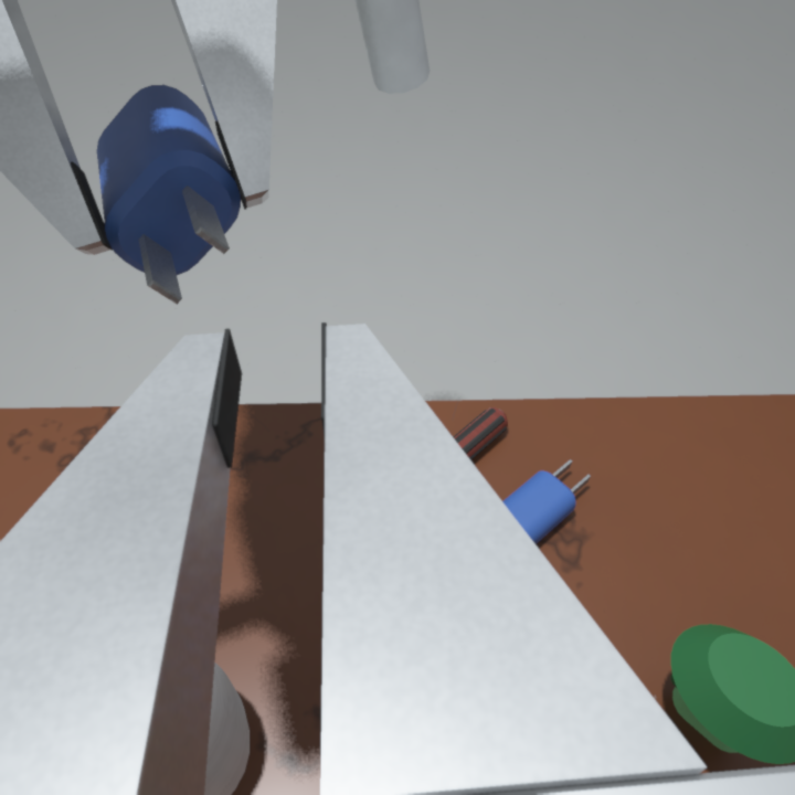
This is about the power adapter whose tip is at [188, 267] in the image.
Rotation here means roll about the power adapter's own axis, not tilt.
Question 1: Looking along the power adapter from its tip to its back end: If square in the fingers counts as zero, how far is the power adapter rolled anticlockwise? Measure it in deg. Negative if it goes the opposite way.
31
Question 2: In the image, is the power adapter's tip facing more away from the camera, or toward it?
Toward
